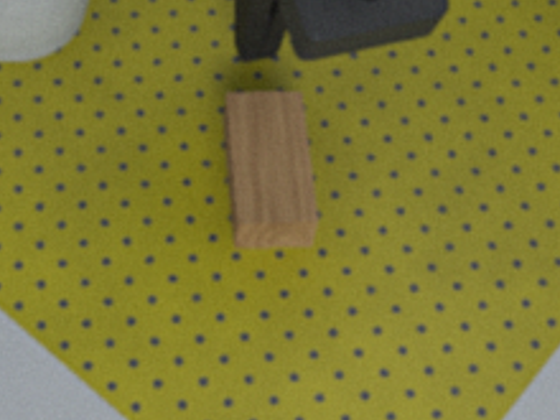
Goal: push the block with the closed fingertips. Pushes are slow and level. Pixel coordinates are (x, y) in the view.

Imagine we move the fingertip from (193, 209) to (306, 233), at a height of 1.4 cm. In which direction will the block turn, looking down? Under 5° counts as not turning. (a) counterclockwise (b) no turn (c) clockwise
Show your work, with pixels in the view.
In the view, it goes mostly right.
The center of mass is at (268, 168). Projected to the push's height, it's at (269, 163).
The push's line passes below the center of mass.
Pushing right, below the center of mass, turns it counterclockwise.
Answer: a
